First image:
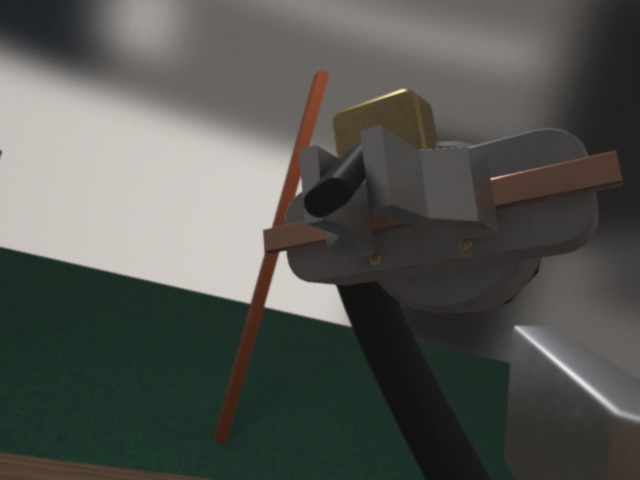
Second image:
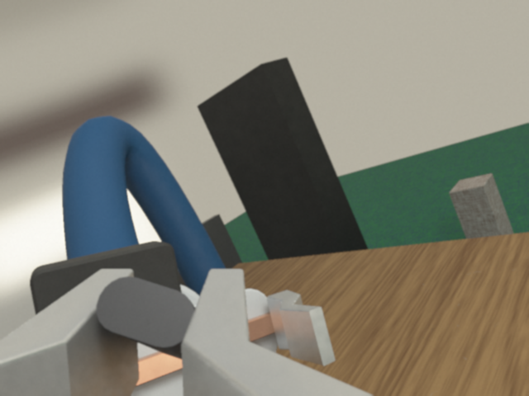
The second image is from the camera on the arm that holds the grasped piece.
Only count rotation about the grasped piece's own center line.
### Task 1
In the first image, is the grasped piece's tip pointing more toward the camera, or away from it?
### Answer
Toward
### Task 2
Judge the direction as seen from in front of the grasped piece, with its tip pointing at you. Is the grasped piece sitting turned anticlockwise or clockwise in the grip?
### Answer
Anticlockwise
